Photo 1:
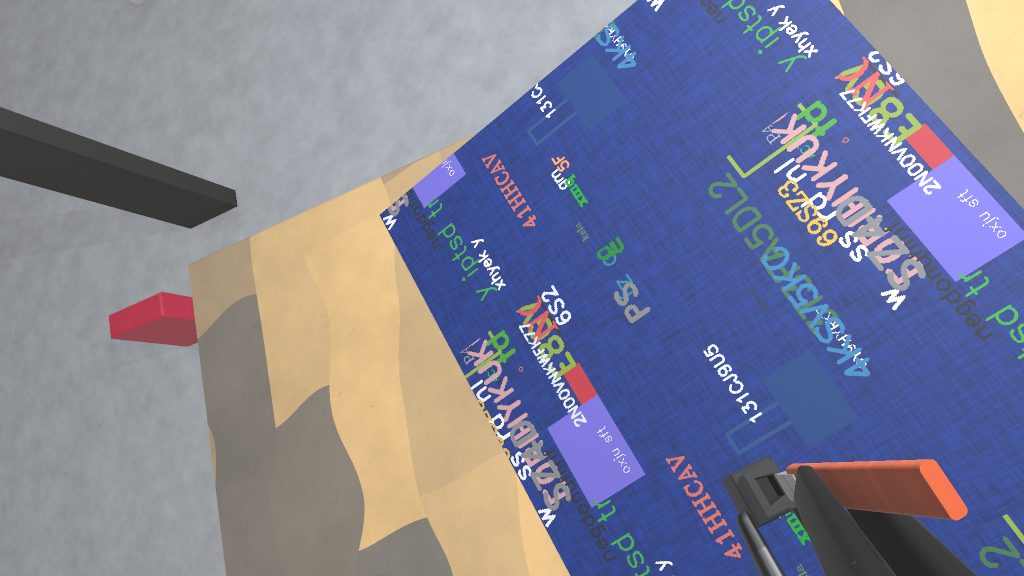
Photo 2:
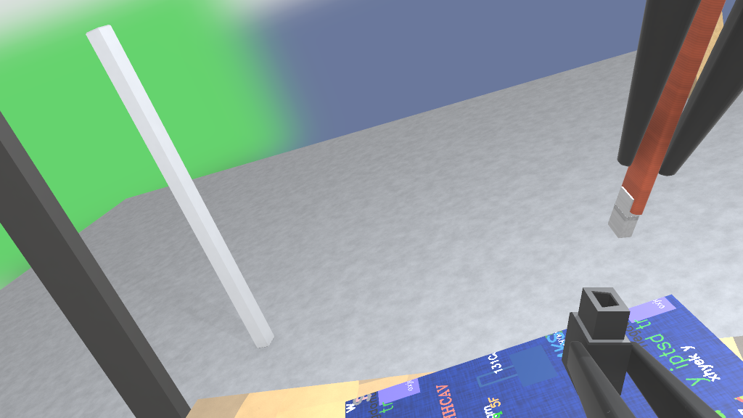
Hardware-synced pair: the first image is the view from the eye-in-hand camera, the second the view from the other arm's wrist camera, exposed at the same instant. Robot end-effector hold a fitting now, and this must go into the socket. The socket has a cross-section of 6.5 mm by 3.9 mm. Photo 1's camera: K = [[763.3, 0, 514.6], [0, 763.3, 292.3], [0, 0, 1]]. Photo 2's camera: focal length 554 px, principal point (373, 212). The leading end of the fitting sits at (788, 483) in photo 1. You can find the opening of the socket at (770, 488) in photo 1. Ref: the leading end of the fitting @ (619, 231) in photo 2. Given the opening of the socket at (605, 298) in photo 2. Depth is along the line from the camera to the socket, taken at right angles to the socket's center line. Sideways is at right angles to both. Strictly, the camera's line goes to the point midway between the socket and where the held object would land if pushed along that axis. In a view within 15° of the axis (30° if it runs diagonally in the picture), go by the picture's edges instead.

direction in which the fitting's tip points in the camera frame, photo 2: [-0.08, 0.85, 0.52]
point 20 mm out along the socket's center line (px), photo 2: (621, 223)
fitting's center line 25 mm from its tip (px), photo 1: (840, 485)
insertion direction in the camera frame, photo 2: [0.00, 0.91, 0.41]
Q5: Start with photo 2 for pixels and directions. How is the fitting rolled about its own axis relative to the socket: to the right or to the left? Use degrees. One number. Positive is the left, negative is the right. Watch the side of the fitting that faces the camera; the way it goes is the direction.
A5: -3.3
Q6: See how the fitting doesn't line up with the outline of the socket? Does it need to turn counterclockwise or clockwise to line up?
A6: clockwise
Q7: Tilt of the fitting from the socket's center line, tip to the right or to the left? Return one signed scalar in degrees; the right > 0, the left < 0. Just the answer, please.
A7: -7.2
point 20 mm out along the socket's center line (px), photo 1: (790, 482)
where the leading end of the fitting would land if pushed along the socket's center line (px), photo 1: (771, 489)
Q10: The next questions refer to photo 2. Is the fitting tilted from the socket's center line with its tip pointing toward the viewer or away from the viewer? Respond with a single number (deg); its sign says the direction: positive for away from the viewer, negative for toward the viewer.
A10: 4.6
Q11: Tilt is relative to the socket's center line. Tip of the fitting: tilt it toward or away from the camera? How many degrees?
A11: Toward, 4.6°
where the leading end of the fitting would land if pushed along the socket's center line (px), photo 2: (605, 299)
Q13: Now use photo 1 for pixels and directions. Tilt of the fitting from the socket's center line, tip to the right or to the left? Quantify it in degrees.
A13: 7.2° left
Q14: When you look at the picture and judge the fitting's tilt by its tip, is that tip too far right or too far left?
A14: The tip is too far left.
